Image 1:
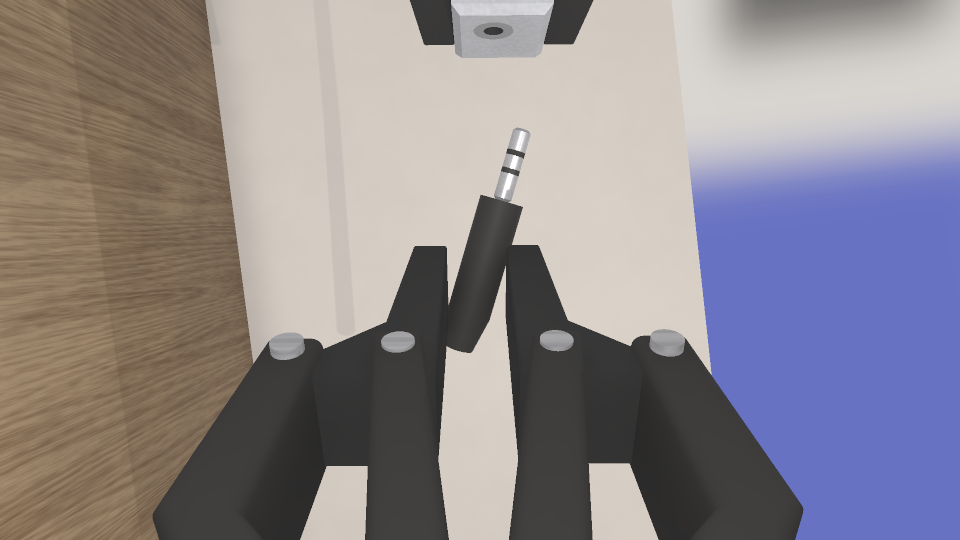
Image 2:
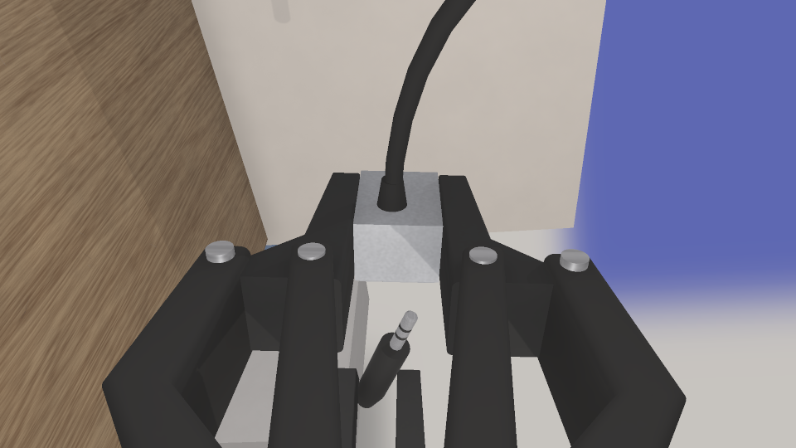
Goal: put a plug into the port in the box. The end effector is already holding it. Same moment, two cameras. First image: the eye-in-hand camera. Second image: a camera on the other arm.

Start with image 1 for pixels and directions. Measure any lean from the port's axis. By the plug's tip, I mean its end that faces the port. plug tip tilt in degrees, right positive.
17
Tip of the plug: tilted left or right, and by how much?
Right by 17°
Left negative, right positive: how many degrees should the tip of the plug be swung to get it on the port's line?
-17°
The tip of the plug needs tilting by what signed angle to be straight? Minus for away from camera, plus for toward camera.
-8°
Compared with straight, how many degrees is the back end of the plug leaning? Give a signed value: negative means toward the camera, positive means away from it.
+8°
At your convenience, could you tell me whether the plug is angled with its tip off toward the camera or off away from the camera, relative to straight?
Toward
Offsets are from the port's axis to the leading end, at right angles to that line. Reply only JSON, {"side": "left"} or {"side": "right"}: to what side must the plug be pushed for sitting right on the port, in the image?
{"side": "left"}
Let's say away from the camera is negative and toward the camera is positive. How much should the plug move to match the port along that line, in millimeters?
+2.7 mm
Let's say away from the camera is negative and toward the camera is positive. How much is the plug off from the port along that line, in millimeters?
-2.7 mm
